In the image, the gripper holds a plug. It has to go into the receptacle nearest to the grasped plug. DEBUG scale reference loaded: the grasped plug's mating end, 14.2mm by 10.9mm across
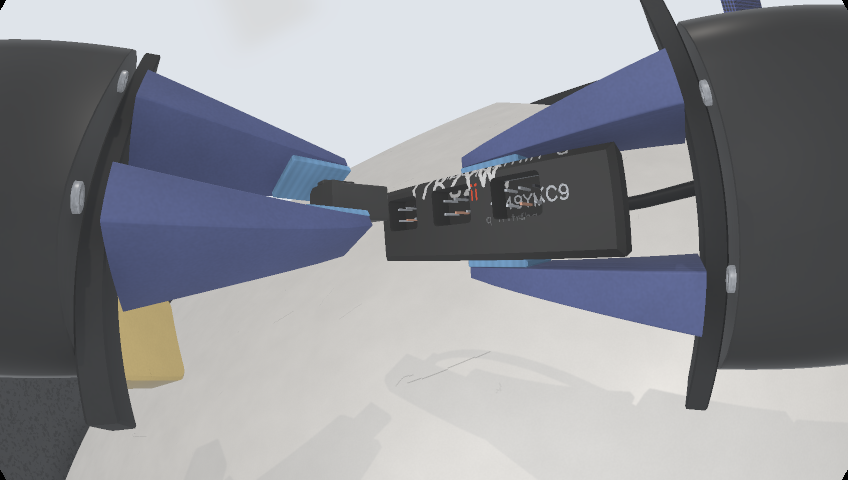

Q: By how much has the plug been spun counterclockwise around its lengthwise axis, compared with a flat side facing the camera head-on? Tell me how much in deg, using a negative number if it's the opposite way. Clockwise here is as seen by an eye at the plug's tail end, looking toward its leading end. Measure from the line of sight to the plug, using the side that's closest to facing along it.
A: +8

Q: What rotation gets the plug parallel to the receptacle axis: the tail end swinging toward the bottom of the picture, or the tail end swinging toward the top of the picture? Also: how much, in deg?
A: 1° down

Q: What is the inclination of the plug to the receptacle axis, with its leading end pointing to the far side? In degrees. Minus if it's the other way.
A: 0

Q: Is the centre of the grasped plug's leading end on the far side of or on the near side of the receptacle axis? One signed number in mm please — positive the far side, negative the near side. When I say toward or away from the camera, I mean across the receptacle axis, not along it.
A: +1.4

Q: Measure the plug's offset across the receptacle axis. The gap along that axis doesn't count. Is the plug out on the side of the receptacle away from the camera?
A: Yes

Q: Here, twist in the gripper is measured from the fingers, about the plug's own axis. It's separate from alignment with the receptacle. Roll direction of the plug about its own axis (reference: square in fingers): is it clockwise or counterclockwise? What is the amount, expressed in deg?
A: 32° clockwise
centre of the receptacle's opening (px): [402, 214]
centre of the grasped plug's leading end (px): [375, 205]
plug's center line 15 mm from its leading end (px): [335, 204]
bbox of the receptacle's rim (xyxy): [388, 195, 417, 231]
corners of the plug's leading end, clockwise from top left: [363, 192], [387, 185], [389, 220], [364, 223]
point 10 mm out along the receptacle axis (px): [379, 214]
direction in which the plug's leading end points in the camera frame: [0.71, -0.04, 0.70]
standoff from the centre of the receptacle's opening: 10.7 mm
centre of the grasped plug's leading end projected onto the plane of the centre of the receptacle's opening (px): [399, 206]
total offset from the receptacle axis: 3.2 mm
